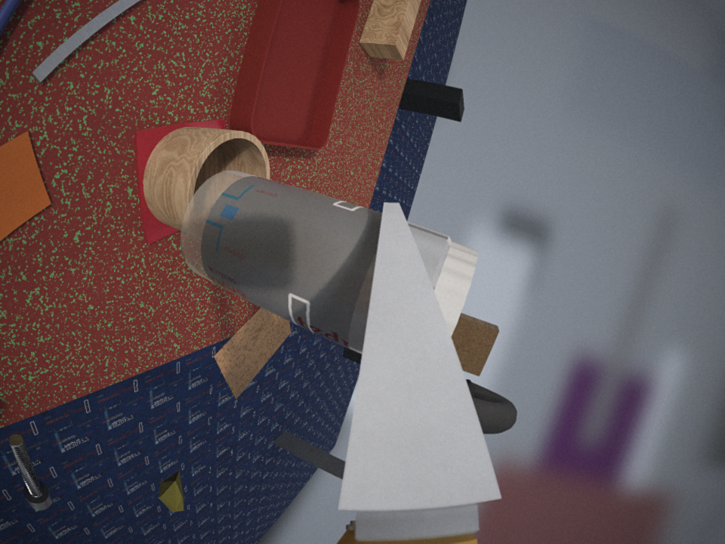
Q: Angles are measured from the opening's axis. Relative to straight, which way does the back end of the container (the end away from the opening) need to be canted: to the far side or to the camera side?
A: Camera side
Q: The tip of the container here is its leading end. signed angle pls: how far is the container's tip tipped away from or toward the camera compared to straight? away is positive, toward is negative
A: -2.6°
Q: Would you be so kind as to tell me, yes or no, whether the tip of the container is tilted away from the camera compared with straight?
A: No
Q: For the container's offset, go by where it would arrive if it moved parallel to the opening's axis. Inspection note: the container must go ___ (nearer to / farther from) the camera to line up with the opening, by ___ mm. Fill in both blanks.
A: Farther from, 11.7 mm
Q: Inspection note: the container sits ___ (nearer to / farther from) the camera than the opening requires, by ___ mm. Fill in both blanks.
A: Nearer to, 11.7 mm
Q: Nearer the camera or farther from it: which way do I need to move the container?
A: Farther from it.
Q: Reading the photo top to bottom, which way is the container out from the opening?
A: Toward the bottom
